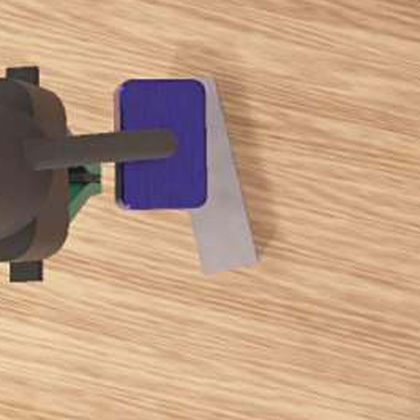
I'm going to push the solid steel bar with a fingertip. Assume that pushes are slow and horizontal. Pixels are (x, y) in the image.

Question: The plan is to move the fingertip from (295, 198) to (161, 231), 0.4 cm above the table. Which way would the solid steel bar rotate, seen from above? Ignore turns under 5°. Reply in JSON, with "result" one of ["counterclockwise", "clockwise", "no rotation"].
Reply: {"result": "clockwise"}
